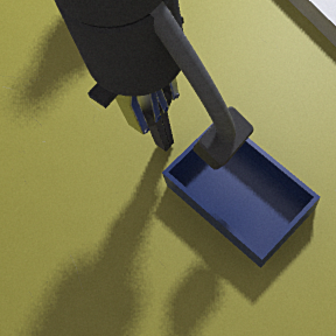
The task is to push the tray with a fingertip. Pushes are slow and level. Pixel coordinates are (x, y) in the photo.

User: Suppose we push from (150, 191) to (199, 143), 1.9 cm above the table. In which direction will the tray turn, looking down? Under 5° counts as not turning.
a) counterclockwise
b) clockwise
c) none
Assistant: b
